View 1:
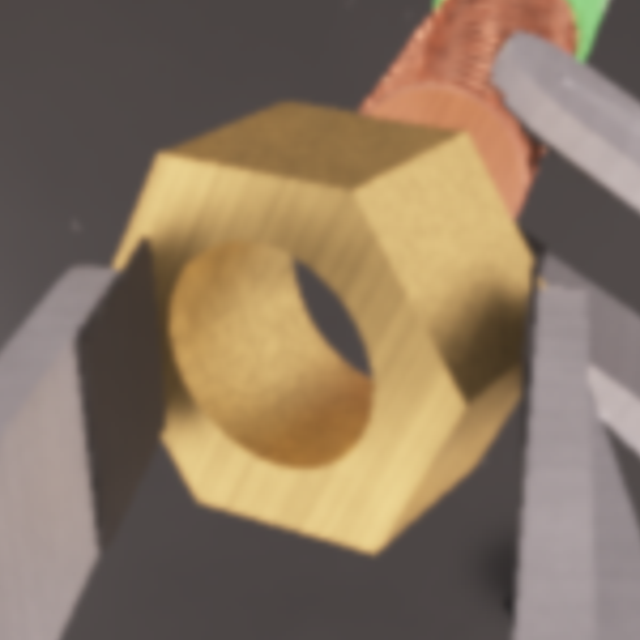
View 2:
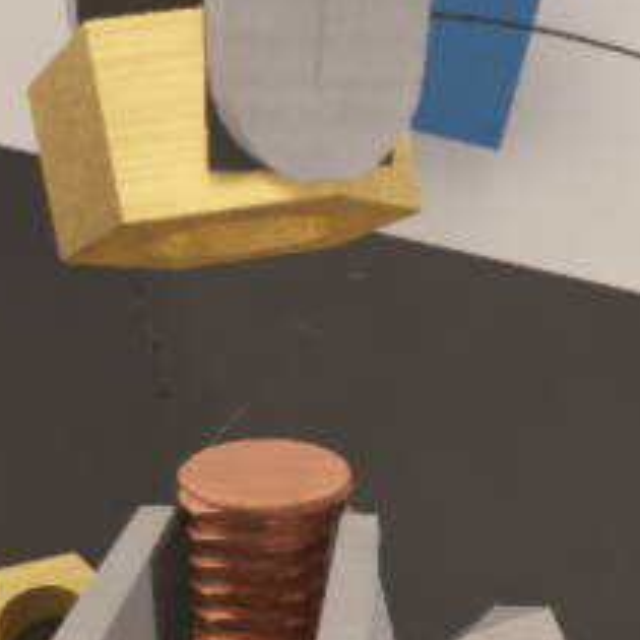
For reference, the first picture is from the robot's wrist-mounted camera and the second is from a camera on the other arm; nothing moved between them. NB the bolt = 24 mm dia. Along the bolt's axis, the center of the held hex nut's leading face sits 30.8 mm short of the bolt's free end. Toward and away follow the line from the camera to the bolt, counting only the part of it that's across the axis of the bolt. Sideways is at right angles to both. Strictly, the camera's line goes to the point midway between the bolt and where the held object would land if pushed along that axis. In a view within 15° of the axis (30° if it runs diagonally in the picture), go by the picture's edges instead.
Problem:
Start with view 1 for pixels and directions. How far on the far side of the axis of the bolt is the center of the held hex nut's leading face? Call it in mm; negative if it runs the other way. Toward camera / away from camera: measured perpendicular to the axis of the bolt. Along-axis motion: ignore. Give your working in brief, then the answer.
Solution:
View 1: leading end at (384, 286), bolt at (435, 172)
View 2: leading end at (245, 237), bolt at (265, 467)
Let g be the gap along the axis, d the offset away from view 1's camera, and s the offset to the right in view 1
s ≈ 1.0 mm
In view 1 it looks 13.5 mm out along the axis: 0.39 g + 0.92 d - 0.01 s = 13.5
In view 2 it looks 28.2 mm out along the axis: 0.93 g - 0.37 s = 28.2
Solving: g = 30.7 mm, d = 1.7 mm
So: 1.7
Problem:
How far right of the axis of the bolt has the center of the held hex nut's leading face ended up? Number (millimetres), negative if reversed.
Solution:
1.0
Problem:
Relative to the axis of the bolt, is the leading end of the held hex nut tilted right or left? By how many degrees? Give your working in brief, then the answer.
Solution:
Leading end at (384, 286)
20 mm back along its center line: (272, 357)
If it were straight, that would be at (340, 370)
The difference has a component of 67.3 px left
At about 10.37 px/mm, that's 67.3 / 10.37 = 6.5 mm
Its rear end leans asin(6.5 / 20) = 19° that way, so its leading end points right
So: right, 19 deg
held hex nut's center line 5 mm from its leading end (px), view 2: (237, 196)
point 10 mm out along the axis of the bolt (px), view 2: (263, 397)
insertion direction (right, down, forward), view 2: [-0.05, 0.90, 0.43]
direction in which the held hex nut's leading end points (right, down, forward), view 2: [0.15, 0.98, 0.14]
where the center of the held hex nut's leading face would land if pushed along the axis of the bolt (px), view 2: (253, 470)
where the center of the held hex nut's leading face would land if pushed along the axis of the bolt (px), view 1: (436, 186)
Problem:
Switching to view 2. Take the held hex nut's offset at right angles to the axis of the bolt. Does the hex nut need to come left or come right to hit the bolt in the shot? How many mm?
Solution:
Right, 1.6 mm
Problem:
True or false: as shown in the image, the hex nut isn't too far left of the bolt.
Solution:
False
